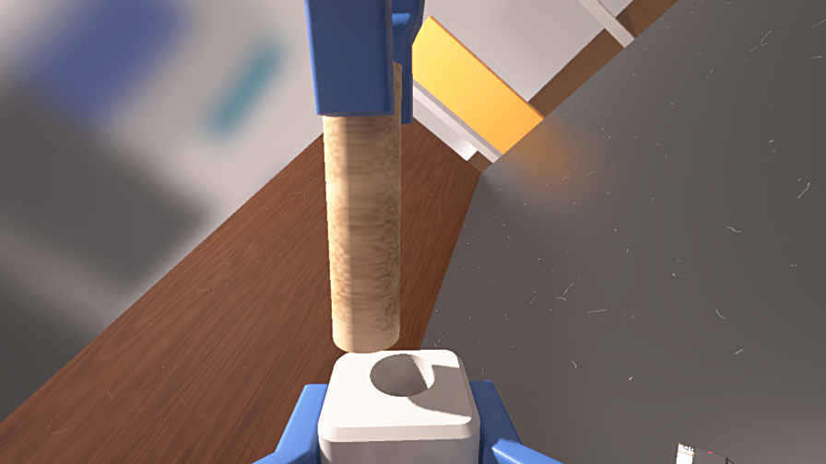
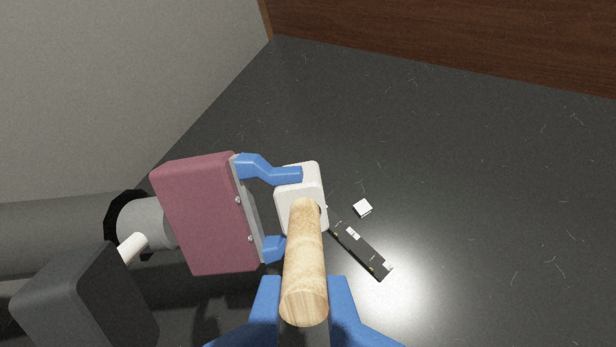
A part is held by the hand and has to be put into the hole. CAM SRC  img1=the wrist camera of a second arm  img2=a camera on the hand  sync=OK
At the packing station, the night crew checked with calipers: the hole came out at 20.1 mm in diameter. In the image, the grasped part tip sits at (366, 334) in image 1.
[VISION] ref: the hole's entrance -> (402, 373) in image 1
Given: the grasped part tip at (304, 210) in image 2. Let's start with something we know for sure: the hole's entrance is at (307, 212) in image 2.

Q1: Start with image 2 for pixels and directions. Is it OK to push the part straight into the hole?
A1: Not yet. Shift the part 2 mm right and 10 mm to the far side. Then guide it straight in.

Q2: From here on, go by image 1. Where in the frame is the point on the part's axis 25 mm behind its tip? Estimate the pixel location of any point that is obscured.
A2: (365, 253)

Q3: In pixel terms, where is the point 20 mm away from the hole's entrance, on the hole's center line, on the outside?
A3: (401, 314)

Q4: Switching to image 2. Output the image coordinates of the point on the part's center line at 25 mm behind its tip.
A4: (304, 233)

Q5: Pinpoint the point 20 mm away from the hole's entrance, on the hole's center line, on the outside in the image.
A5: (308, 228)

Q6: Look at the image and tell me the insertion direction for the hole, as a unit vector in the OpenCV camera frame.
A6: [0.01, -0.36, 0.93]

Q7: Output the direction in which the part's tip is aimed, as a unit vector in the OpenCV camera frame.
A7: [0.01, -0.38, 0.93]

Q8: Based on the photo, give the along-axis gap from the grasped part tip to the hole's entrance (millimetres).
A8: 14

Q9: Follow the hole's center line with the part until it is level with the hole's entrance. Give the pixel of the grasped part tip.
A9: (304, 200)

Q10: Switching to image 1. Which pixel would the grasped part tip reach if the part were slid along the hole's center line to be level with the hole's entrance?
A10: (368, 374)
